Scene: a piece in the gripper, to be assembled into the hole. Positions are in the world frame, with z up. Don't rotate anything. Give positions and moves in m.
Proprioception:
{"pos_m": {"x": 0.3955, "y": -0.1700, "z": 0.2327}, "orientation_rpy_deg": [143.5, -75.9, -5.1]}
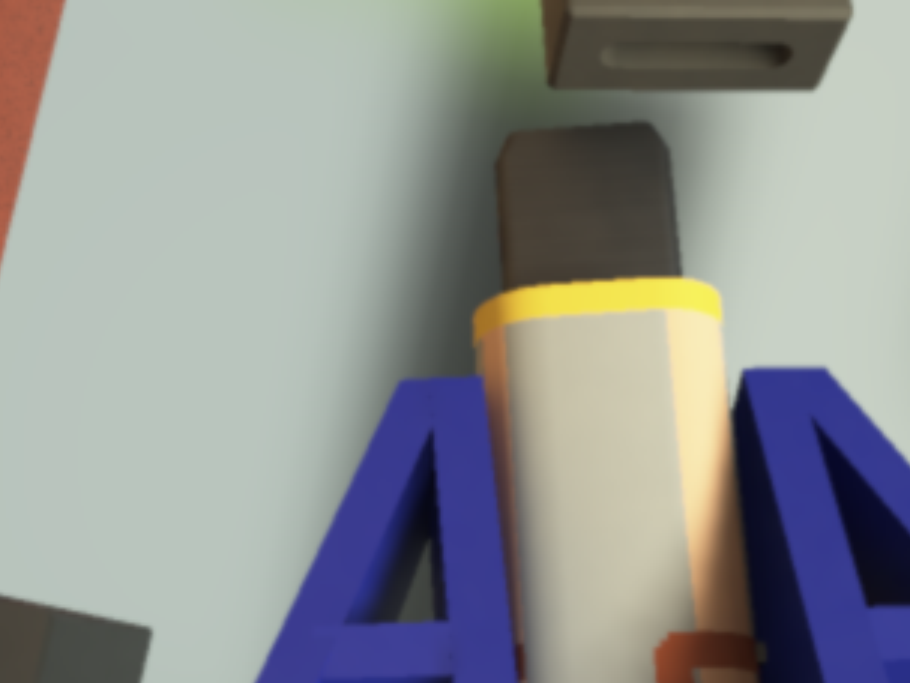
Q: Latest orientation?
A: [143.5, -75.9, -5.1]
